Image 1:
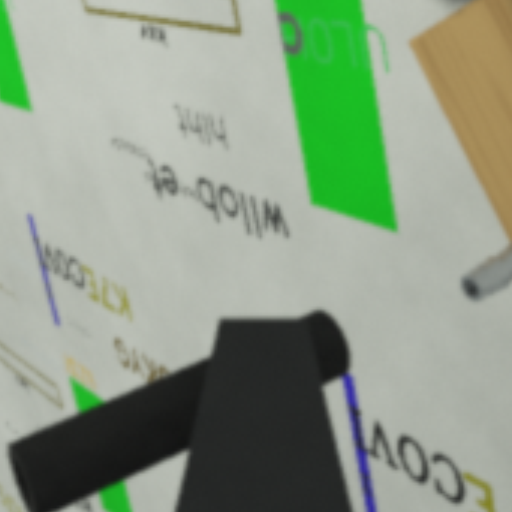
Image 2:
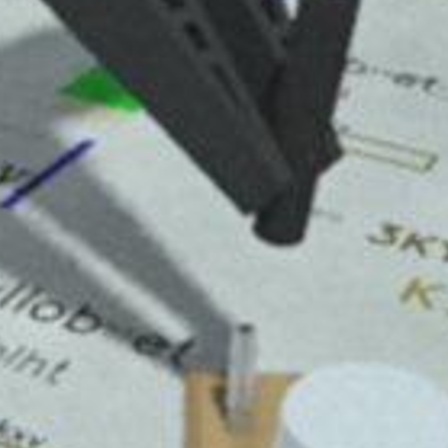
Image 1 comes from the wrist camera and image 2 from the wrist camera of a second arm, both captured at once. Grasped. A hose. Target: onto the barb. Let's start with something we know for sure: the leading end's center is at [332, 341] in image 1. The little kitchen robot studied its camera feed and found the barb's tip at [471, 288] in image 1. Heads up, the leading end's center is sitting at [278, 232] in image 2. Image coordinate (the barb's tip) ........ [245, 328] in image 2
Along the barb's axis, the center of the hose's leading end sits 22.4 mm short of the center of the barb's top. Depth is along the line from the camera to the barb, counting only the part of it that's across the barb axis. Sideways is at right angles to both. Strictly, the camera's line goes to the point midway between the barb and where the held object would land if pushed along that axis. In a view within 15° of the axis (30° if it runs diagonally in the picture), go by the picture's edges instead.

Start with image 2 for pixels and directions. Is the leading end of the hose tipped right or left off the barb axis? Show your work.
Leading end at [278, 232]
30 mm back along its center line: [312, 77]
If it were straight, that would be at [291, 68]
The difference has a component of 21.0 px right
At about 6.33 px/mm, that's 21.0 / 6.33 = 3.3 mm
Its rear end leans asin(3.3 / 30) = 6° that way, so its leading end points left
So: Left
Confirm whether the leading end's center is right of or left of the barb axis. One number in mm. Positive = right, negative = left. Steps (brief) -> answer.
Leading end at [278, 232], barb at [245, 328]
Gap along the axis ≈ 22.4 mm
Pushed straight on, it lands at [269, 338]
Its miss has a component of 25.3 px right
Scale that way ≈ 5.39 px/mm
Offset = 25.3 / 5.39 = 4.7 mm
So: +4.7
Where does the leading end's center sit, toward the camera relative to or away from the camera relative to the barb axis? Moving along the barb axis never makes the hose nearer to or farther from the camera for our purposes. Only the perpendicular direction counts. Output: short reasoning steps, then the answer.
Image 2: leading end at [278, 232], barb at [245, 328]
Image 1: leading end at [332, 341], barb at [471, 288]
Let g be the gap along the axis, d the offset away from image 2's camera, and s the offset to the right in image 2
s ≈ 4.7 mm
In image 2 it looks 17.0 mm out along the axis: 0.83 g + 0.56 d - 0.01 s = 17.0
In image 1 it looks -3.8 mm across the axis (down is positive): 0.97 d - 0.26 s = -3.8
Solving: g = 22.3 mm, d = -2.7 mm
So: Toward
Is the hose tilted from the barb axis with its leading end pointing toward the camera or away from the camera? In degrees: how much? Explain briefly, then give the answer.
Leading end at [278, 232]
30 mm back along its center line: [312, 77]
If it were straight, that would be at [291, 68]
The difference has a component of 6.2 px toward the camera
At about 2.59 px/mm, that's 6.2 / 2.59 = 2.4 mm
Its rear end leans asin(2.4 / 30) = 5° that way, so its leading end points away from the camera
So: Away, 5°
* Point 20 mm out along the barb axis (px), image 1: [372, 350]
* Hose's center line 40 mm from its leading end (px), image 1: [58, 465]
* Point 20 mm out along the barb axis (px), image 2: [251, 235]
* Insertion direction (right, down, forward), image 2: [-0.04, 0.77, 0.64]
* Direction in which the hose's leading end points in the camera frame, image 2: [-0.15, 0.70, 0.70]
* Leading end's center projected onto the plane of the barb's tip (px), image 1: [443, 274]
